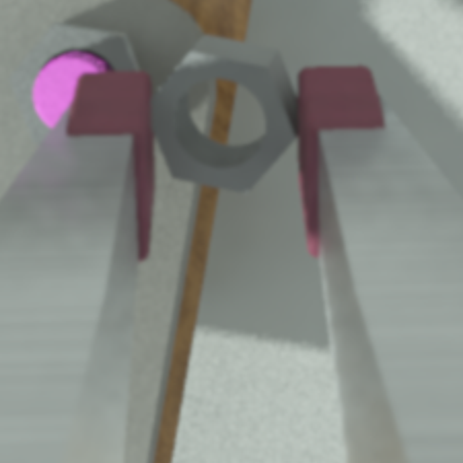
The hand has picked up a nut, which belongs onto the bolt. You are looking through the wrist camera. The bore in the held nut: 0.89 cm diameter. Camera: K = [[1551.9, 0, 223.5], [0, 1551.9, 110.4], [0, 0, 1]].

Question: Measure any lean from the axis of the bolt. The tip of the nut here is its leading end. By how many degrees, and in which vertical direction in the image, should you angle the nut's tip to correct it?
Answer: 12.3° down

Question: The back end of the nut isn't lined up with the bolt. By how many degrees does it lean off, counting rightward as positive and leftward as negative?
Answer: -10.8°

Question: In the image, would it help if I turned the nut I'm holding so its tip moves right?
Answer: No

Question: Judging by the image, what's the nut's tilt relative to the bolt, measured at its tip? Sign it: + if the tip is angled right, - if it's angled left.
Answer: 10.8°

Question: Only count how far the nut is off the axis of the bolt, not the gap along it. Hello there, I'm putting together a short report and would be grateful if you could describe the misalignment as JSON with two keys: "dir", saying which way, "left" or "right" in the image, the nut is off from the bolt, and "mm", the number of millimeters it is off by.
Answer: {"dir": "right", "mm": 16.2}

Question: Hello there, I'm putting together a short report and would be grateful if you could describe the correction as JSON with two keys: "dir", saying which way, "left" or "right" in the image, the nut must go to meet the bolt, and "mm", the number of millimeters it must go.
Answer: {"dir": "left", "mm": 16.2}
